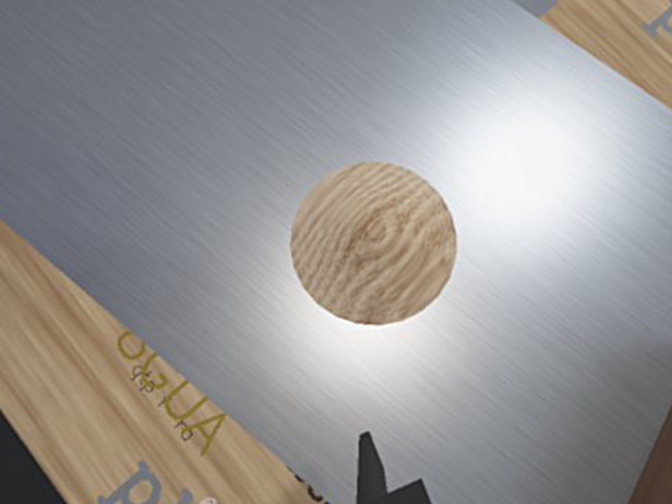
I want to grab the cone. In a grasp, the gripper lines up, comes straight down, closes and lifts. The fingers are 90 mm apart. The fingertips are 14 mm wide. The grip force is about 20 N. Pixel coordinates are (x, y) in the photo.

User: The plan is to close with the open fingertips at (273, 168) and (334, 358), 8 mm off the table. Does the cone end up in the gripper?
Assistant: No.
